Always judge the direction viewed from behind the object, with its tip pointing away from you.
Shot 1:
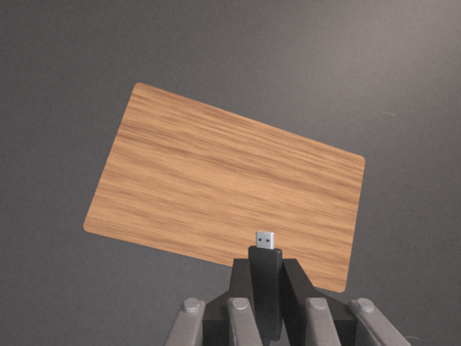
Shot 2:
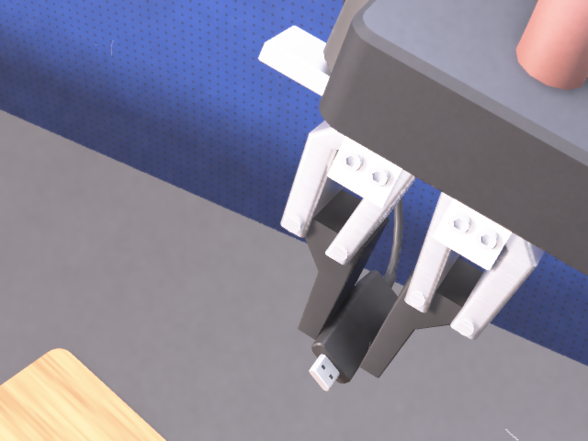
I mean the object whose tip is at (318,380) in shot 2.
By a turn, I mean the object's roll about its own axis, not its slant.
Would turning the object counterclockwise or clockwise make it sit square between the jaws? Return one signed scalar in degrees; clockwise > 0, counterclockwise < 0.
30
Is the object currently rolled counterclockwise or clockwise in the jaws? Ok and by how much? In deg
30° counterclockwise
